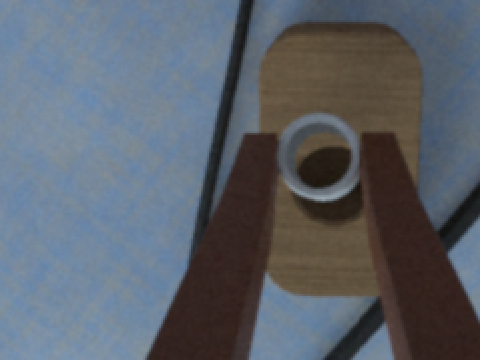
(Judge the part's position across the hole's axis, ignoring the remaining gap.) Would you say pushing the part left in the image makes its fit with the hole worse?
Yes

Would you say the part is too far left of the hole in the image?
Yes

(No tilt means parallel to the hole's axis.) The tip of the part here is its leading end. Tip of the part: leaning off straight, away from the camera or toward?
Away

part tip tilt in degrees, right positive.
4

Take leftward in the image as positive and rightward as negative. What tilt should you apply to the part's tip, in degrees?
4°

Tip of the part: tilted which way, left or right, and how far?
4° to the right

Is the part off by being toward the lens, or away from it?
Toward the lens, 10.1 mm.
